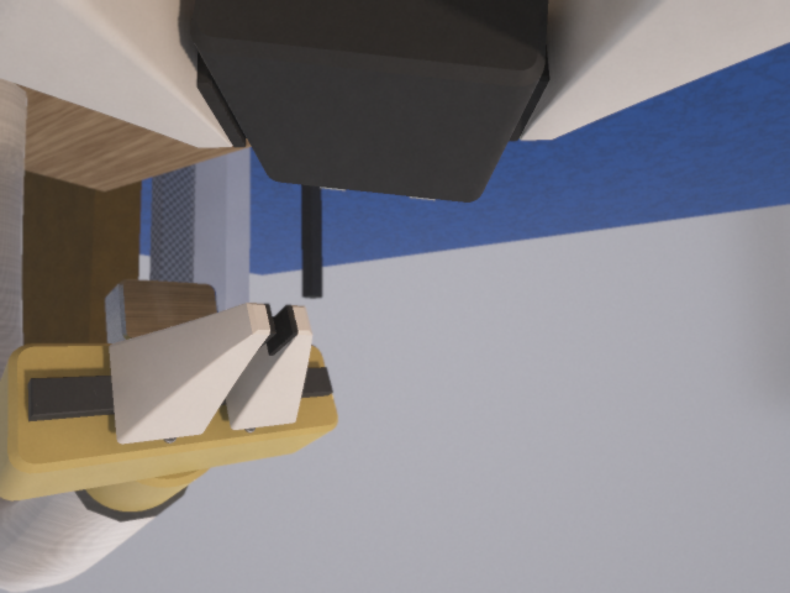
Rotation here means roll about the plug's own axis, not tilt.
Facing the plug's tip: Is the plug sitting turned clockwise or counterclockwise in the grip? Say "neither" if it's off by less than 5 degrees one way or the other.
counterclockwise
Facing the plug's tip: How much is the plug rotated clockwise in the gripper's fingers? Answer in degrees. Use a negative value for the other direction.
-8.1
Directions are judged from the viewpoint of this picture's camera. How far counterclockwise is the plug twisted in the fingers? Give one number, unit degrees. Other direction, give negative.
-8.1
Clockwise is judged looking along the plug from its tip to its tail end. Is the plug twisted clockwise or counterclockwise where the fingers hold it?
counterclockwise
